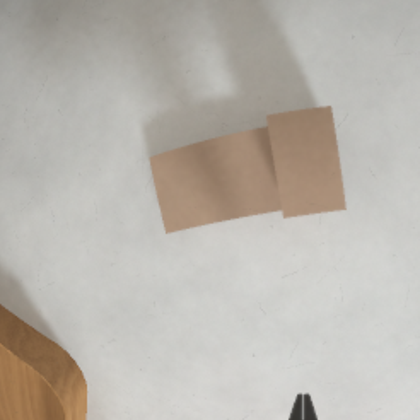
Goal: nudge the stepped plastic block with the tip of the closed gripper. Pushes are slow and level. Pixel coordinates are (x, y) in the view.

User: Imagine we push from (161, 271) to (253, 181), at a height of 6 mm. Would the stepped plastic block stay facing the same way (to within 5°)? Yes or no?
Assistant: No
